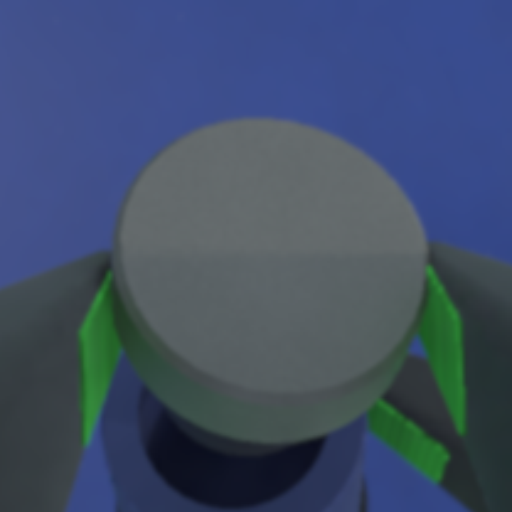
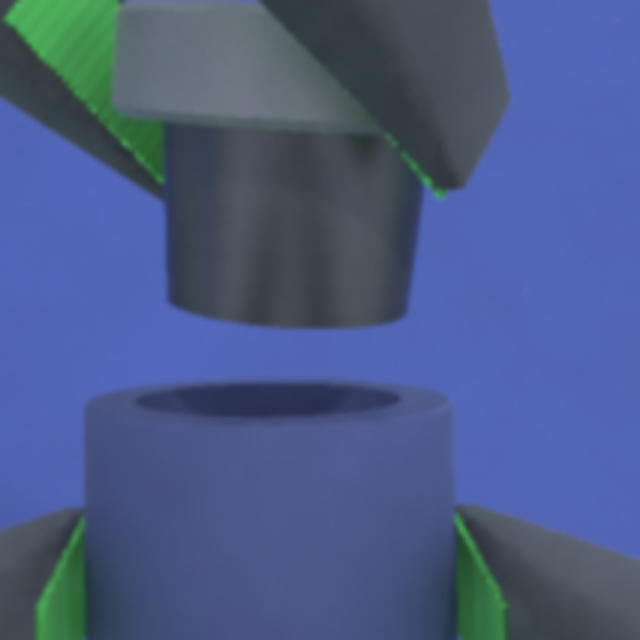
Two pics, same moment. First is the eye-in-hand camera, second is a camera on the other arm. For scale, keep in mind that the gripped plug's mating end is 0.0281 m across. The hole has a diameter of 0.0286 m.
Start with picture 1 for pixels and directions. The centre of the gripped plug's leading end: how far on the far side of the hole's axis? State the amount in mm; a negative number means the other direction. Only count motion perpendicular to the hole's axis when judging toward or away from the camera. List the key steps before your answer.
Picture 1: leading end at [243, 360], hole at [234, 406]
Picture 2: leading end at [286, 302], hole at [267, 398]
Let g be the gap along the axis, d the offset away from picture 1's camera, and s the offset to the right in picture 1
s ≈ 1.8 mm
In picture 1 it looks 5.8 mm out along the axis: 0.44 g + 0.9 d - 0.01 s = 5.8
In picture 2 it looks 10.1 mm out along the axis: 0.99 g + 0.09 d - 0.09 s = 10.1
Solving: g = 10.2 mm, d = 1.5 mm
Final answer: +1.5
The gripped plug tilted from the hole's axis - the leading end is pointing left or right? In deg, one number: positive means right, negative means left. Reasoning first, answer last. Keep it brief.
Leading end at [243, 360]
30 mm back along its center line: [273, 244]
If it were straight, that would be at [235, 235]
The difference has a component of 37.3 px right
At about 8.13 px/mm, that's 37.3 / 8.13 = 4.6 mm
Its back end leans asin(4.6 / 30) = 9° that way, so its leading end points left
Final answer: -9
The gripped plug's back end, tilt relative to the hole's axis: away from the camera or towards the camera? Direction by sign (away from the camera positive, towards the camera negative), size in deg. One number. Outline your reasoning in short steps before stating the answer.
Leading end at [243, 360]
30 mm back along its center line: [273, 244]
If it were straight, that would be at [235, 235]
The difference has a component of 10.8 px towards the camera
At about 6.99 px/mm, that's 10.8 / 6.99 = 1.5 mm
Its back end leans asin(1.5 / 30) = 3° that way, so its leading end points away from the camera
Final answer: -3
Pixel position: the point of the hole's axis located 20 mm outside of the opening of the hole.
[228, 334]
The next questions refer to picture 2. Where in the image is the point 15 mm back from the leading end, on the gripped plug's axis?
[294, 163]
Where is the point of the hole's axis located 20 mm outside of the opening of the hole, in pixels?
[264, 211]
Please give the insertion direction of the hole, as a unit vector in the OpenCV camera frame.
[0.01, 1.00, -0.06]
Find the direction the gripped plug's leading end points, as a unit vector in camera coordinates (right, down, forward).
[-0.05, 0.99, 0.09]
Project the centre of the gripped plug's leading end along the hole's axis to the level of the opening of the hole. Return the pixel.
[288, 398]
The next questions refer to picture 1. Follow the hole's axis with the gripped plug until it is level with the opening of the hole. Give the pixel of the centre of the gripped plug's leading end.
[245, 395]
